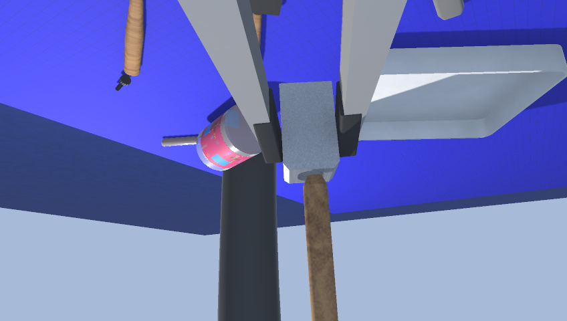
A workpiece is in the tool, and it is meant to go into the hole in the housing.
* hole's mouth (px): (311, 176)
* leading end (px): (314, 175)
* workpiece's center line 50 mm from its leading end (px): (324, 310)
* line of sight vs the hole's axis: 74.3 degrees
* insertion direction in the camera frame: [-0.05, -0.95, 0.32]
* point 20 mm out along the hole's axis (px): (315, 225)
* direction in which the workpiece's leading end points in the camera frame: [-0.06, -0.98, 0.19]
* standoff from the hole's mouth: 1.3 mm
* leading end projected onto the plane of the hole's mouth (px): (314, 172)

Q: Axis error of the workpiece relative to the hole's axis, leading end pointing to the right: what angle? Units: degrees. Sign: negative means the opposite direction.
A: 0.3

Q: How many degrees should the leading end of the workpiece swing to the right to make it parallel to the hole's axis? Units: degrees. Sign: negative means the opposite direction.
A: -0.3

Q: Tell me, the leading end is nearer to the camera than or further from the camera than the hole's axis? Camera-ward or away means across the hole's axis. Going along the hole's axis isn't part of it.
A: nearer

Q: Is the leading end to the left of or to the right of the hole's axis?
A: right

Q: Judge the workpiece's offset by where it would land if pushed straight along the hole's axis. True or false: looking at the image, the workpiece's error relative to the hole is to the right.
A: True

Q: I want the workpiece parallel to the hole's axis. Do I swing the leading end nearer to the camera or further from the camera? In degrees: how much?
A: further, 7.5 degrees

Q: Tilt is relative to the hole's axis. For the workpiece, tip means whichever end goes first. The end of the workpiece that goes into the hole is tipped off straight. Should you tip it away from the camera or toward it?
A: away
